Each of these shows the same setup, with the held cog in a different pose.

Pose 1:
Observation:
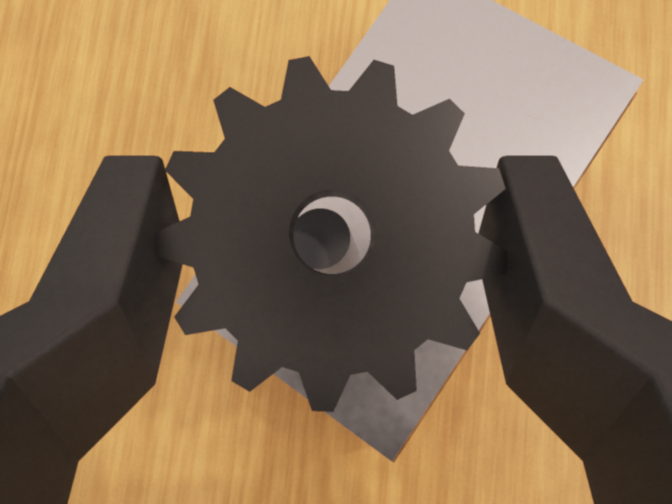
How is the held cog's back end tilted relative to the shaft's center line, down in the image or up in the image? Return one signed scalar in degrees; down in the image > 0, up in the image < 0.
9

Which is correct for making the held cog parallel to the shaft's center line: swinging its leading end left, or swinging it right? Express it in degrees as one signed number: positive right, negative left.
7

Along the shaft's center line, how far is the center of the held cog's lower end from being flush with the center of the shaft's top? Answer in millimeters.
Unclear when looking along the axis: probably 2 to 13 mm. A look from the side would settle it.

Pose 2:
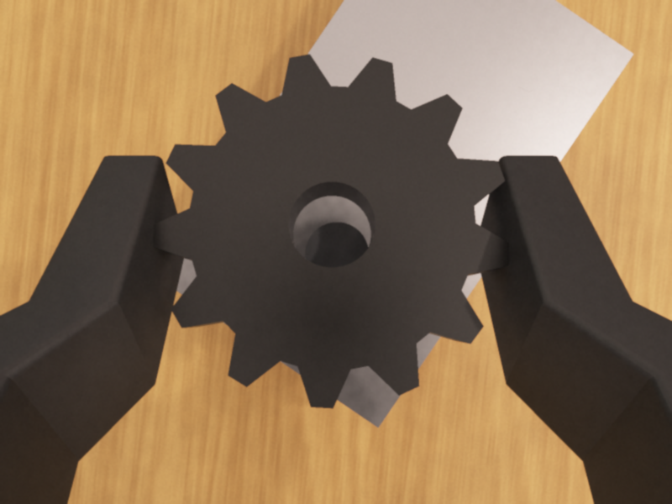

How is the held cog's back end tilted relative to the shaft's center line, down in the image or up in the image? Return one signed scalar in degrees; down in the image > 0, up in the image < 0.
-7

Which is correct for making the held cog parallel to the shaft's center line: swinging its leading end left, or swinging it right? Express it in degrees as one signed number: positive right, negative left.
0

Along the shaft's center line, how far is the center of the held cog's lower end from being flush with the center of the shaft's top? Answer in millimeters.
Unclear when looking along the axis: probably 0 to 11 mm. A look from the side would settle it.

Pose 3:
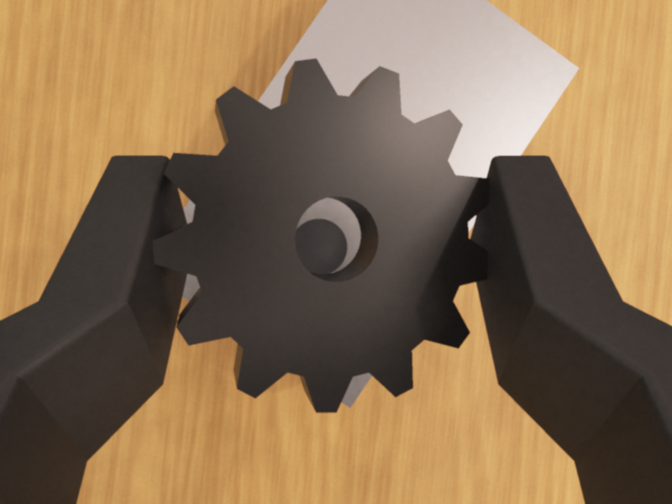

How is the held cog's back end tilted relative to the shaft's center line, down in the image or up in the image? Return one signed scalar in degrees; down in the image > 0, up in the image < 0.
3

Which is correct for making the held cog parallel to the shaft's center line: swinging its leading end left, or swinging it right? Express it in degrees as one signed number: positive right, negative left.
8

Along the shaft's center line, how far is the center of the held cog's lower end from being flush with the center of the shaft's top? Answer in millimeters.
Unclear when looking along the axis: probably 11 to 23 mm. A look from the side would settle it.

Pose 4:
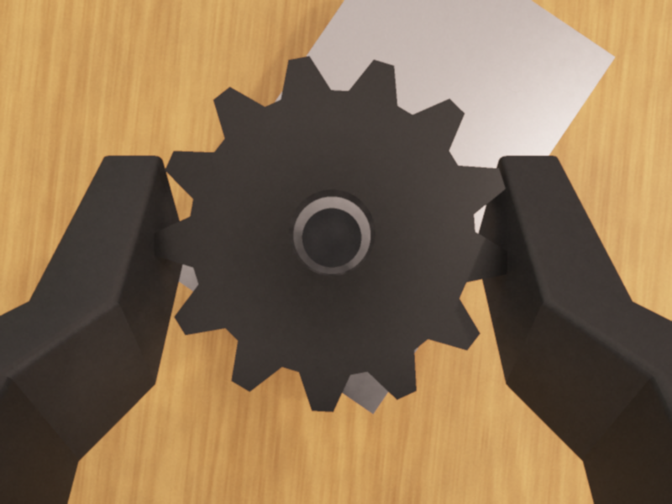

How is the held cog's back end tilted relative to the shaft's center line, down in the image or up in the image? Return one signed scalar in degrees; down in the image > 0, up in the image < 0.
0

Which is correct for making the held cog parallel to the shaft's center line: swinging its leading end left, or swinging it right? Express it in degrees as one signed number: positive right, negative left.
0

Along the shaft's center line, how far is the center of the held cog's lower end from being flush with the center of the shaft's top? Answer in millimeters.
Unclear when looking along the axis: probably 6 to 18 mm. A look from the side would settle it.

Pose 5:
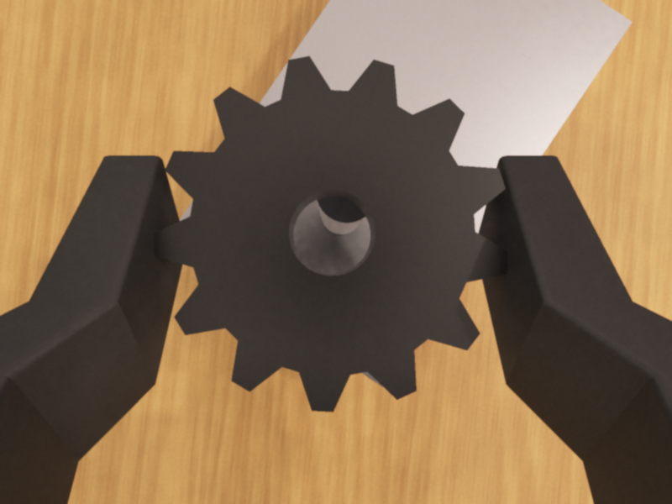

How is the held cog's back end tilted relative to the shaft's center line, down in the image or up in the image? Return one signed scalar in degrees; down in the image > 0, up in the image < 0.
0

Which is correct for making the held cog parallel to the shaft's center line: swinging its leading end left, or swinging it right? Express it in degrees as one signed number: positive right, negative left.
0

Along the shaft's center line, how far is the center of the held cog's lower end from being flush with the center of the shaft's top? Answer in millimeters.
Unclear when looking along the axis: probably 3 to 14 mm. A look from the side would settle it.

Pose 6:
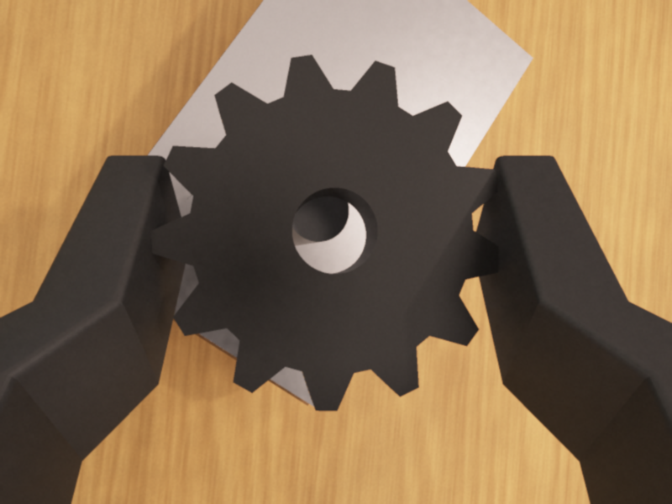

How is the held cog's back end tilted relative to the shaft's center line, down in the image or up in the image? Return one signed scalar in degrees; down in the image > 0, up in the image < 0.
-1

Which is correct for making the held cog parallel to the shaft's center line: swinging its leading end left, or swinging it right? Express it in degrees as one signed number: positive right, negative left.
-9

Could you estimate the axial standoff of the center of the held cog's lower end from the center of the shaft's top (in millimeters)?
4 mm

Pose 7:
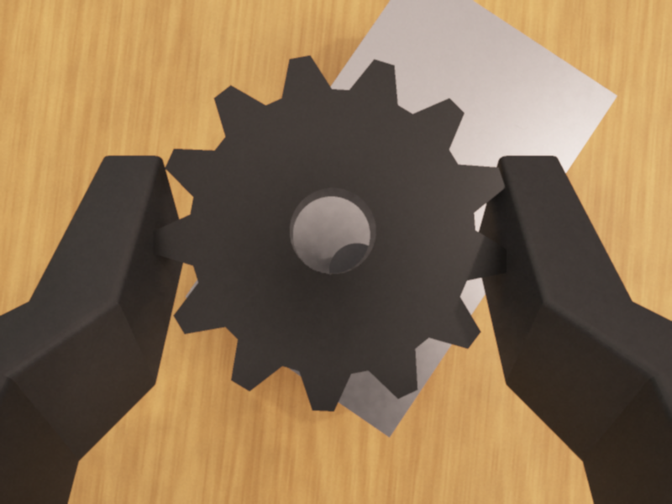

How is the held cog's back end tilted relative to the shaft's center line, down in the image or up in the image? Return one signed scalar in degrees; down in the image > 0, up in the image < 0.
1

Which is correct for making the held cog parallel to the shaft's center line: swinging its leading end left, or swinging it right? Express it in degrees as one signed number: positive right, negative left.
1

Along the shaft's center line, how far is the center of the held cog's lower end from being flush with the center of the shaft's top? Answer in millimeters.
Unclear when looking along the axis: probably 13 to 26 mm. A look from the side would settle it.

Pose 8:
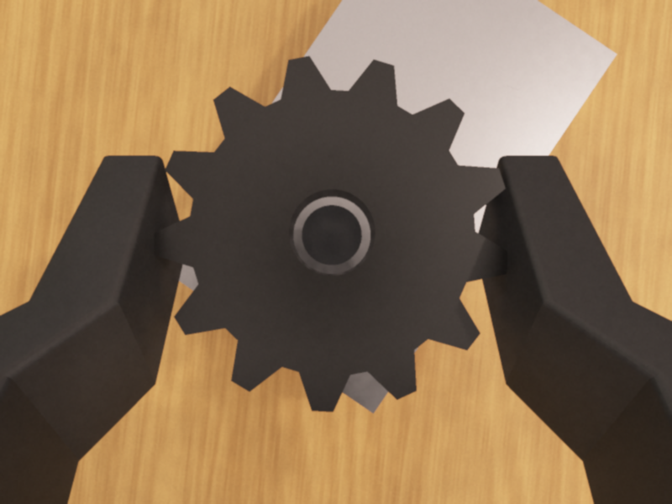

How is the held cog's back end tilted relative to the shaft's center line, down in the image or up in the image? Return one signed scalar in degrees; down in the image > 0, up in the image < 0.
0

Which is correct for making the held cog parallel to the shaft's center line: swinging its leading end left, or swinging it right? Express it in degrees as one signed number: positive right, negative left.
0

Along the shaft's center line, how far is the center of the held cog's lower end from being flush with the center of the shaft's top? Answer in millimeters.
Unclear when looking along the axis: probably 5 to 17 mm. A look from the side would settle it.
